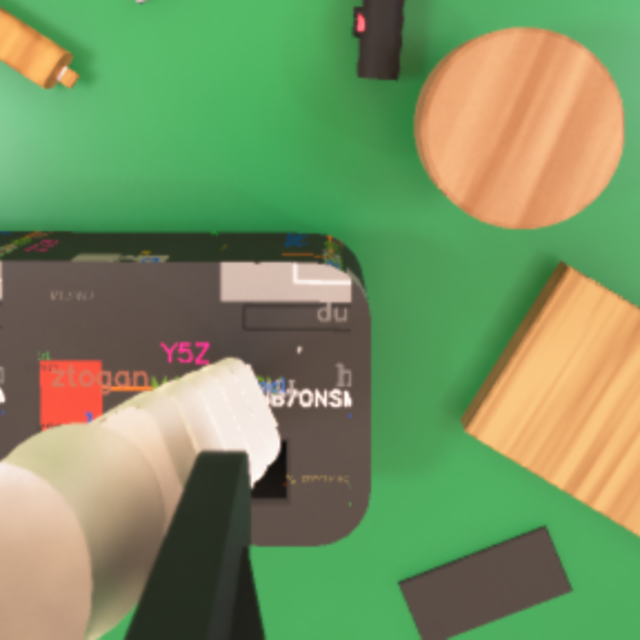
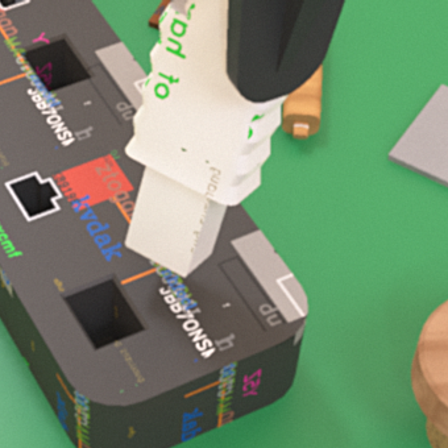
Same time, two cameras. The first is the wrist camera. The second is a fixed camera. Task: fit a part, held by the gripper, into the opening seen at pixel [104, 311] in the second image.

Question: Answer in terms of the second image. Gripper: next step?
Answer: Swing the part's back end 12 degrees to the left and 16 degrees toward the viewer, pivoting on its tip. Twist it 30 degrees clockwise, as seen from its back end. Move the part 13.9 mm to the left and 10.3 mm toward the viewer. Then guide it straight in.

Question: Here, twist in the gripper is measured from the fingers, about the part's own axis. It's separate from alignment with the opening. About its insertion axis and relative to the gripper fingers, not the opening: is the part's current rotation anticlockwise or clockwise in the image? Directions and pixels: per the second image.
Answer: anticlockwise

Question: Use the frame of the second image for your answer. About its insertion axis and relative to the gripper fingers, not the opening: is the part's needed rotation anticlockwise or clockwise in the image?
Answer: clockwise

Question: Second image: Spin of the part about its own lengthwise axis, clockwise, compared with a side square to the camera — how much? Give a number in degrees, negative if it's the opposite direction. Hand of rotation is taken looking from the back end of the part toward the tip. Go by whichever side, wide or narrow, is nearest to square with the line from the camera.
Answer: +20
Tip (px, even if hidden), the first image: (227, 414)
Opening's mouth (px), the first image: (246, 471)
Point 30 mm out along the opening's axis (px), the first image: (222, 591)
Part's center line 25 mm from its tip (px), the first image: (180, 448)
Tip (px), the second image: (167, 251)
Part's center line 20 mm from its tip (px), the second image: (189, 177)
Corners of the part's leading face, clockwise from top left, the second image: (126, 246), (151, 226), (208, 256), (184, 277)
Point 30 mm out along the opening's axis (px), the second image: (104, 224)
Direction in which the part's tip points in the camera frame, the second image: [-0.21, 0.75, 0.63]
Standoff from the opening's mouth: 9.3 mm
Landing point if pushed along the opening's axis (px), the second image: (166, 277)
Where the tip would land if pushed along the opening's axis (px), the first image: (234, 390)

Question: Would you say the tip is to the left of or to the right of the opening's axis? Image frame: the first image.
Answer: Left

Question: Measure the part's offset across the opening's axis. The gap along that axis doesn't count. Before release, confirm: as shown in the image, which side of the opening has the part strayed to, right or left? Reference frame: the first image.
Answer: Left

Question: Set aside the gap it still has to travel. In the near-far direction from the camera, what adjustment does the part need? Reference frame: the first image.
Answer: Move it farther from the camera.

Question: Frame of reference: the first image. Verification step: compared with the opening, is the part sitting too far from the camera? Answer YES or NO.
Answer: NO
